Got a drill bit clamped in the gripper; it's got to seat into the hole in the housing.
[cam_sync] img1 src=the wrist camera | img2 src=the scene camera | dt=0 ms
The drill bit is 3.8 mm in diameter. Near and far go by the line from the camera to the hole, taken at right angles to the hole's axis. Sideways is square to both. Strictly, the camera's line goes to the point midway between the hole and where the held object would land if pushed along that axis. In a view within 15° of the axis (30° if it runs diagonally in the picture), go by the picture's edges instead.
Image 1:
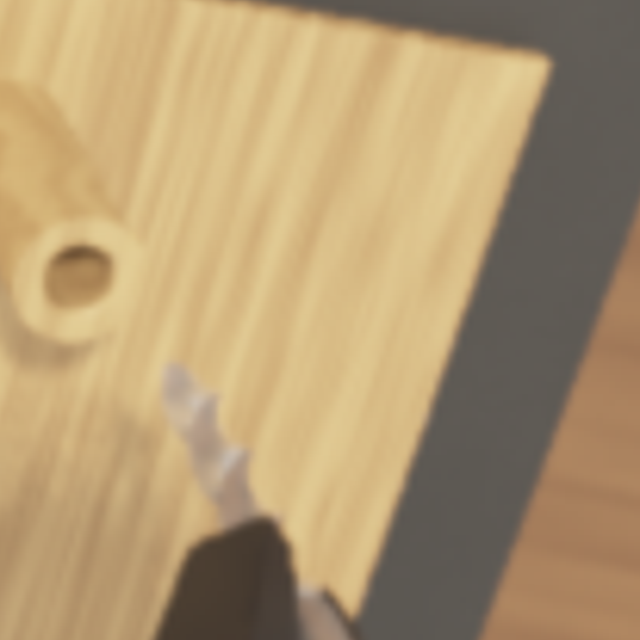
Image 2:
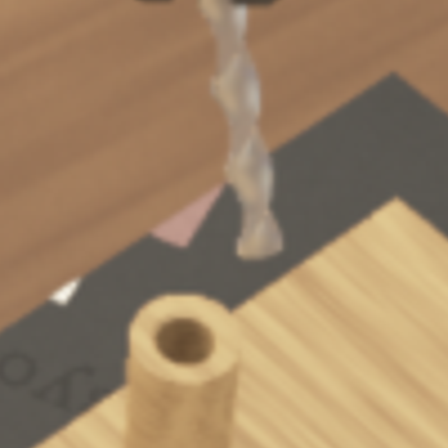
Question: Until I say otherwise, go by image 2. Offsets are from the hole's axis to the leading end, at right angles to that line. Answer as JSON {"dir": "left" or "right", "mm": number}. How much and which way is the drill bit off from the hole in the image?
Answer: {"dir": "right", "mm": 5.3}
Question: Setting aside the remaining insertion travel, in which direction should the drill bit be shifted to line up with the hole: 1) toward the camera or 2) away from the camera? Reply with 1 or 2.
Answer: 1
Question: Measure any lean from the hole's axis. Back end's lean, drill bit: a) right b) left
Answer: b
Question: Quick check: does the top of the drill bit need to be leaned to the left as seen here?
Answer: No.
